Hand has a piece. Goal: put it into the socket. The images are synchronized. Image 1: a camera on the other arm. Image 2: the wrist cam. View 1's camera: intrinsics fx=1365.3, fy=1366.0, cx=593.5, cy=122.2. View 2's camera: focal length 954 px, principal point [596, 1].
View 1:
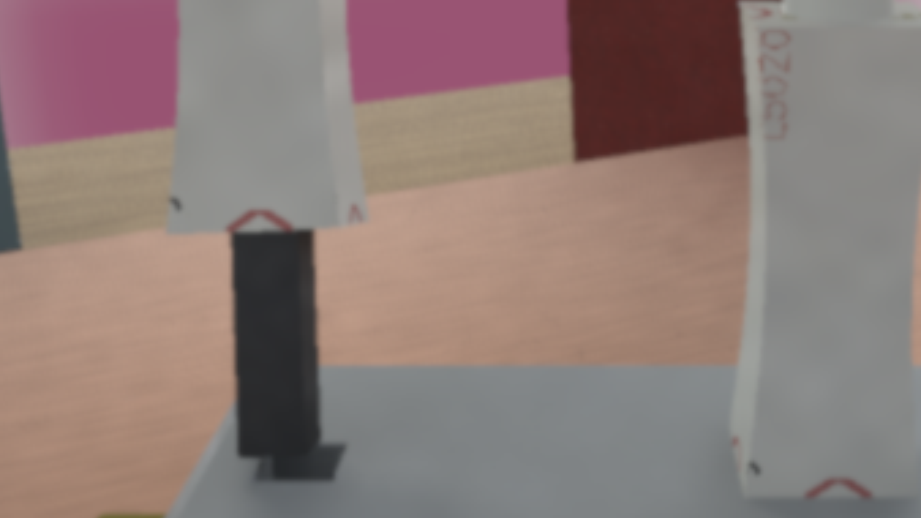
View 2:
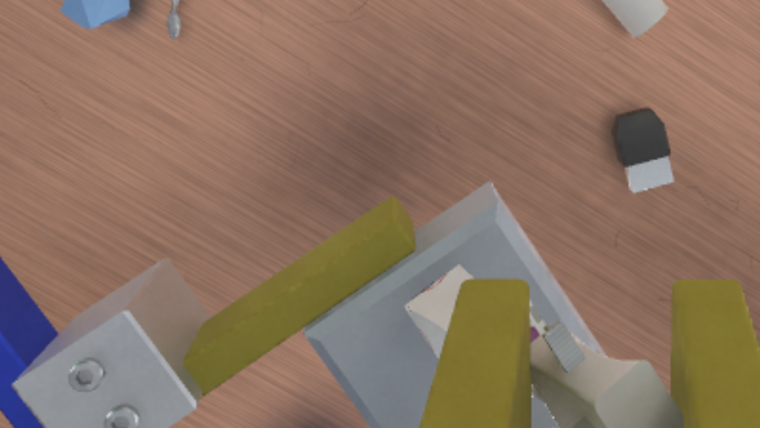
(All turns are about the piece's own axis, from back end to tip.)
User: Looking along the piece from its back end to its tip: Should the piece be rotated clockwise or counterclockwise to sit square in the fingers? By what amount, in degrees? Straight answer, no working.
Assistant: 35 degrees clockwise

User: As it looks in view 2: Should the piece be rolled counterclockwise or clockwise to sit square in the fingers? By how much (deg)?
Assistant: 35 degrees clockwise
